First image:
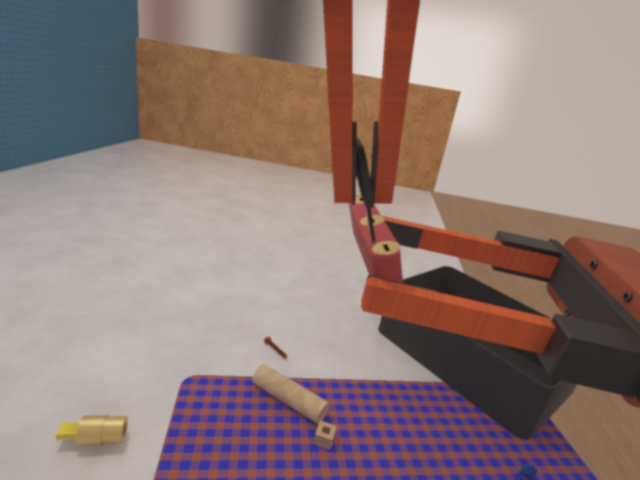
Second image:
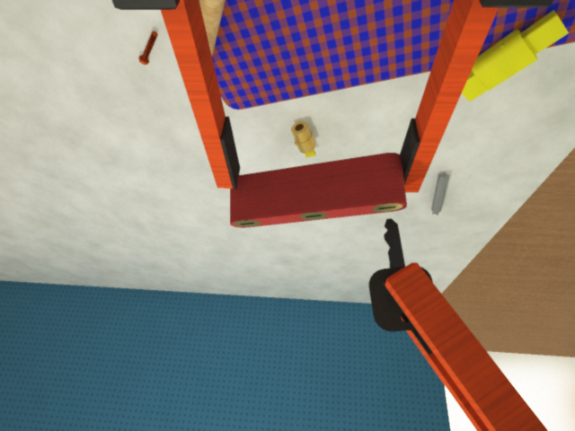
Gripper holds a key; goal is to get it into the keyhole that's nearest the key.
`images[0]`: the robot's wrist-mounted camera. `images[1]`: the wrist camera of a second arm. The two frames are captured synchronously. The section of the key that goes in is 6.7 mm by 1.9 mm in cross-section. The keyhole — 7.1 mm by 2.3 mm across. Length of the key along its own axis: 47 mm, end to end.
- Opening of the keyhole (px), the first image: [386, 247]
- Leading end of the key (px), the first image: [373, 243]
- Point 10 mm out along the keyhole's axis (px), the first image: [384, 228]
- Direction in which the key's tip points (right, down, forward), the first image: [0.20, 0.84, 0.51]
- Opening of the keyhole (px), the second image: [387, 207]
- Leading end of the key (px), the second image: [388, 219]
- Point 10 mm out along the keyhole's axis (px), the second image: [389, 230]
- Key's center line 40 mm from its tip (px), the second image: [404, 311]
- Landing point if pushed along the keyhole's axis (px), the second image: [387, 211]
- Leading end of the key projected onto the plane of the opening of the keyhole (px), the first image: [374, 250]

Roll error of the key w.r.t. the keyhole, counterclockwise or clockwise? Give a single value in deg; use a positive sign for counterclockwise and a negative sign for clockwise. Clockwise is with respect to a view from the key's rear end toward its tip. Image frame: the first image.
-2

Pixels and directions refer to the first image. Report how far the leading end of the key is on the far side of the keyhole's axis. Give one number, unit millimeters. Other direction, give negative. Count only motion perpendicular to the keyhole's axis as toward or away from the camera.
-1.1

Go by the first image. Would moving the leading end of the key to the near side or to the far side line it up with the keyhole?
Far side

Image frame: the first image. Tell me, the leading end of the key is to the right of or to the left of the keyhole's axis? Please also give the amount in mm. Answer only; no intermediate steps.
Left, 5.6 mm

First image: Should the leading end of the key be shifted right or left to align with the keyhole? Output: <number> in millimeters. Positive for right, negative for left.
+5.6

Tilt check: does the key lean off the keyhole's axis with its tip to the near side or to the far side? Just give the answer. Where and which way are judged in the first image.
Far side

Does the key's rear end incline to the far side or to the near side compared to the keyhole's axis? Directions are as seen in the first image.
Near side

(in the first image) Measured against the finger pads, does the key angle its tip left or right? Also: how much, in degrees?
Right, 10 deg

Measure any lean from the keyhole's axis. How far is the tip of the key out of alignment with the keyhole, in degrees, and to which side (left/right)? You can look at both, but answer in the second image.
3 degrees, left

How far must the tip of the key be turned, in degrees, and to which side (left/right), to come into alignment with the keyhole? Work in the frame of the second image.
3 degrees, right
